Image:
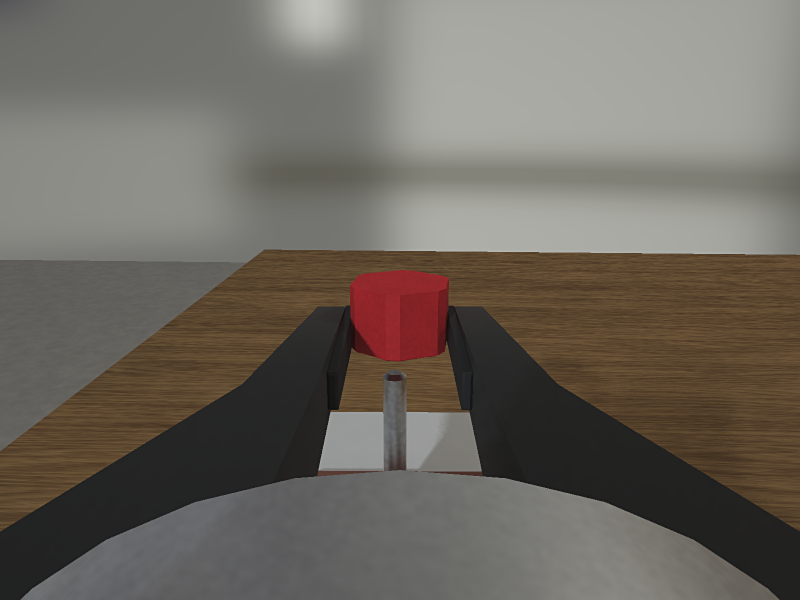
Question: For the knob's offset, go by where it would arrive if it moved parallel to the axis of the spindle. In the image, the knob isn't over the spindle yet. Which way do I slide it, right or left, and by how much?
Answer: Left, 1.3 mm
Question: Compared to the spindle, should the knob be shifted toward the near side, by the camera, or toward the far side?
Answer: Toward the far side, 2.8 mm.
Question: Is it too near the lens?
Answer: Yes
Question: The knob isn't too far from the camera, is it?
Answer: No, it isn't.
